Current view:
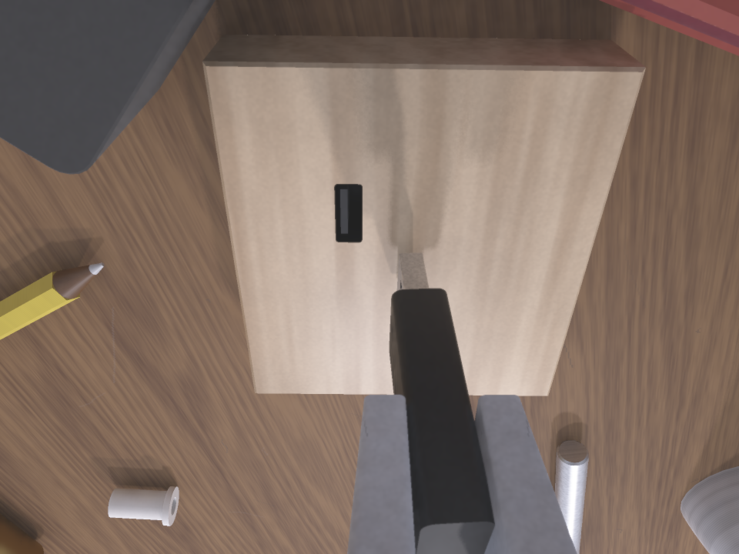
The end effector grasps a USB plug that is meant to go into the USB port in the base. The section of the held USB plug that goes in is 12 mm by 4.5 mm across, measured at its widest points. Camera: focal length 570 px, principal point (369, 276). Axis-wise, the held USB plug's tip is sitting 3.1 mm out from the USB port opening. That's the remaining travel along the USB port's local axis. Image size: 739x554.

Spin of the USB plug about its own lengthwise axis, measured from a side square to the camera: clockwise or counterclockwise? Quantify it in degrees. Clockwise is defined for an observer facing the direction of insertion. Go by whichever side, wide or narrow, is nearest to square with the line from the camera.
9.3 degrees clockwise
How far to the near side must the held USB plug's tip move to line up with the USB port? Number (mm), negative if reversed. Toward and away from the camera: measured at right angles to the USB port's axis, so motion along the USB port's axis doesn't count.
12.2
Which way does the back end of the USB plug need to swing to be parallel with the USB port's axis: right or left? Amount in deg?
3.2 degrees left
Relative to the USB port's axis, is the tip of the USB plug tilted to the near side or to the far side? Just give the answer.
Near side
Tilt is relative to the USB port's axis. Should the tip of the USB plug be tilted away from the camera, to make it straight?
Yes
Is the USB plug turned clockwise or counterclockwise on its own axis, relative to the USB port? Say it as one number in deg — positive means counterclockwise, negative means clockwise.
0.8
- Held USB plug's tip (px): (409, 274)
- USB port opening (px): (348, 214)
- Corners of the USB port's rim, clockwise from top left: (334, 183), (362, 184), (362, 242), (335, 242)
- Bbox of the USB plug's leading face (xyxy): [396, 251, 422, 296]
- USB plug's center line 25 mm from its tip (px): (425, 380)
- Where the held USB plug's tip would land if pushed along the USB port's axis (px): (408, 265)
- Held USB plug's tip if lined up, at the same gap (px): (348, 222)
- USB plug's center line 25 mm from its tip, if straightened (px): (417, 367)
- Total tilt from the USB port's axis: 8.5 degrees
